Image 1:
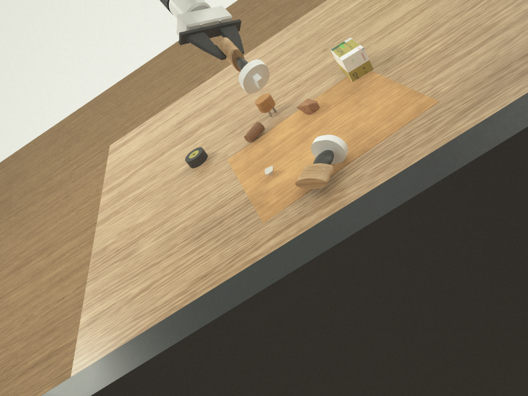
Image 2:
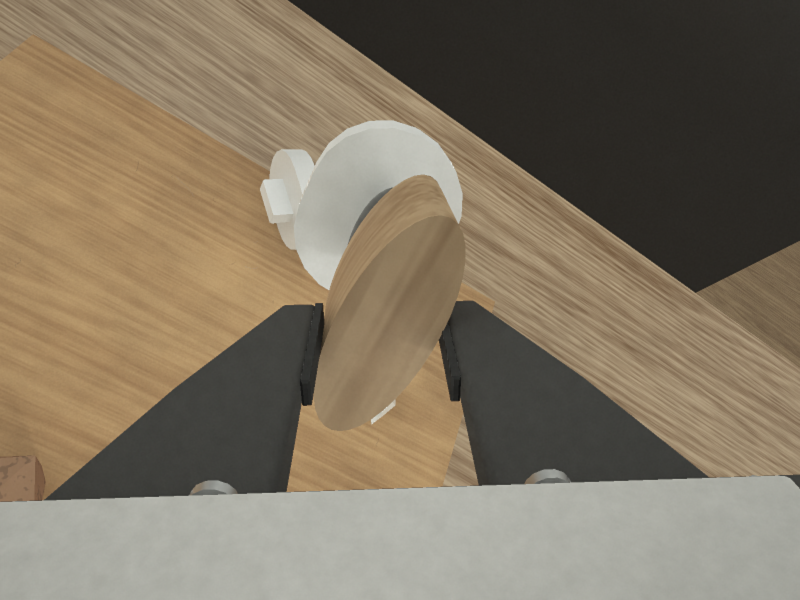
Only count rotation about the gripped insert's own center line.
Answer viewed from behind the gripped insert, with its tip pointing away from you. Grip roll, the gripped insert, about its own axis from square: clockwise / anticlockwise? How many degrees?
Clockwise, 27.1°
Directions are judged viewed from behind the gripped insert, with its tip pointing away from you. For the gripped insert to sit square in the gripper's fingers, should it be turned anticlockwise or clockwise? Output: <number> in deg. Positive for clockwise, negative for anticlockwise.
-27.1
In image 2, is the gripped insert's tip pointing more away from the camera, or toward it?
Away
